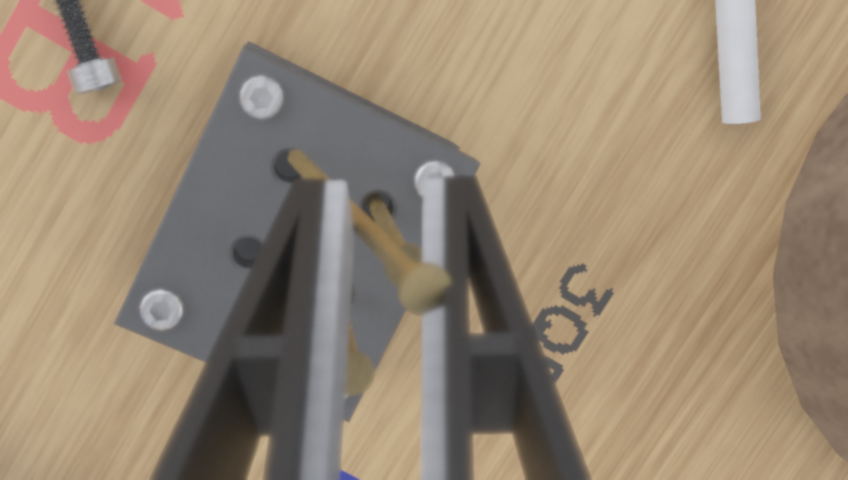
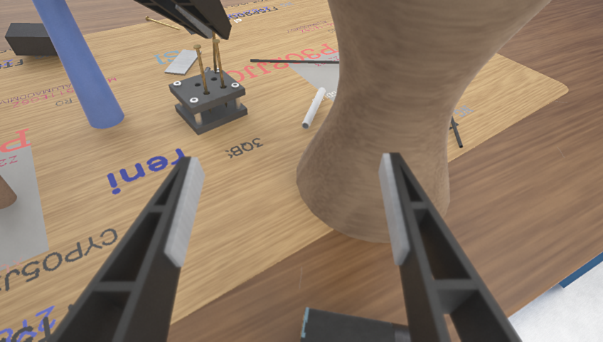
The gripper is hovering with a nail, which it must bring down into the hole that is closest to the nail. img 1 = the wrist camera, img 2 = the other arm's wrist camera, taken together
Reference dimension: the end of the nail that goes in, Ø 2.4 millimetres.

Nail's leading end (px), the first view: (290, 151)
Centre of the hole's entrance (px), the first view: (290, 167)
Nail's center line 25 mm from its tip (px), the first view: (337, 199)
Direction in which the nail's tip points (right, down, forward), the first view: [-0.35, -0.32, 0.88]
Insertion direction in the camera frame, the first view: [-0.13, -0.21, 0.97]
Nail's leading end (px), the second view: (215, 73)
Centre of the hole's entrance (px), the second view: (214, 78)
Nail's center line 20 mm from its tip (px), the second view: (214, 53)
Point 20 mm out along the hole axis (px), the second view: (210, 55)
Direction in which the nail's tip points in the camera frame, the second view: [-0.19, 0.52, 0.83]
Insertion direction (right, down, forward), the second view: [-0.03, 0.69, 0.73]
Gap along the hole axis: 3.2 mm
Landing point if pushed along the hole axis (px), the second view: (216, 77)
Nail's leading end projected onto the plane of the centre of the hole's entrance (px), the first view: (290, 149)
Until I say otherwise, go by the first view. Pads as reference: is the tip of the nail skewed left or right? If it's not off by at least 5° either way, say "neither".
Left
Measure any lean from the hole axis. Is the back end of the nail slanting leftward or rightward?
It slants rightward.
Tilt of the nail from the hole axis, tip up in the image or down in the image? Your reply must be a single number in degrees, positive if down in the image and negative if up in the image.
-7
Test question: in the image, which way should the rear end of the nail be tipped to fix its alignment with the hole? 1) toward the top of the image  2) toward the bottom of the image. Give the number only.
1
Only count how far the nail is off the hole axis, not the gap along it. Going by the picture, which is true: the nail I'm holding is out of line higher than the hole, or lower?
higher
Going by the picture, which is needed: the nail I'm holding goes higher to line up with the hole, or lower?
lower
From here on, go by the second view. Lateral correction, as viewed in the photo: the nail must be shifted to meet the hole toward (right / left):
Left
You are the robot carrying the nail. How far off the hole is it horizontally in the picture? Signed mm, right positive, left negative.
+1.8 mm
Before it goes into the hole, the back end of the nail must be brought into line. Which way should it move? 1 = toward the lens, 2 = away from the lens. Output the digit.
2
